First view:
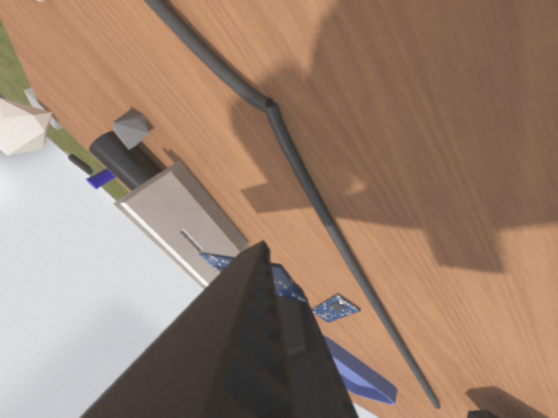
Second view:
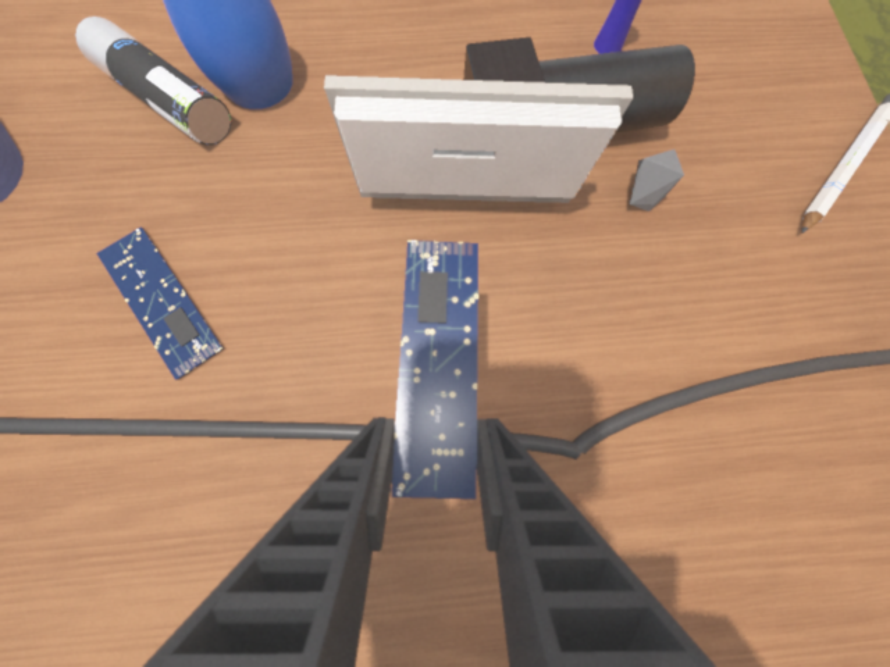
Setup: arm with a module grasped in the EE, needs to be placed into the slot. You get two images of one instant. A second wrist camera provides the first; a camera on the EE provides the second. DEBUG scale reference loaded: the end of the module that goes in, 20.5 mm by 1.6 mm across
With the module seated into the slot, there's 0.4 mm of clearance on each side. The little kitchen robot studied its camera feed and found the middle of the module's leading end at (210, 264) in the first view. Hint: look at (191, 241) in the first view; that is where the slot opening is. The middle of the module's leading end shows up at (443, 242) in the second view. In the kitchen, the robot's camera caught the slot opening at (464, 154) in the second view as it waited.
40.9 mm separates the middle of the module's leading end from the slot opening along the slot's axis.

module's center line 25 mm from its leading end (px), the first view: (232, 269)
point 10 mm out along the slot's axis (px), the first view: (196, 241)
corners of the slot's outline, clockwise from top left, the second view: (434, 150), (494, 152), (493, 157), (434, 155)
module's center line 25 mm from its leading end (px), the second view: (440, 325)
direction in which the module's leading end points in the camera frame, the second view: [0.03, -0.97, 0.24]
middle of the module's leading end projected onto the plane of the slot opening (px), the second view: (444, 126)
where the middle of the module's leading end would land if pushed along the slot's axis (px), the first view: (186, 259)
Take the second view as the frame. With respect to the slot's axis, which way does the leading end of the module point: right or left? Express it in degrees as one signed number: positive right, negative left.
1.1
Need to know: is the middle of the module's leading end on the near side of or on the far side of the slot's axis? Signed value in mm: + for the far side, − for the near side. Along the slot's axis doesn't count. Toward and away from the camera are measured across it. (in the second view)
-12.0
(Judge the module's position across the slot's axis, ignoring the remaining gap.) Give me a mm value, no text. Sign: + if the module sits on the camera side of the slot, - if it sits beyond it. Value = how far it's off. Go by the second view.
12.0
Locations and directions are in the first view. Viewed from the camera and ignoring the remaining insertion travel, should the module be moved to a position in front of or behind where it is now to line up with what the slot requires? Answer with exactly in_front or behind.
behind
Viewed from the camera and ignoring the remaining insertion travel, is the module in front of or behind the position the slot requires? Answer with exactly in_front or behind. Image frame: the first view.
in_front
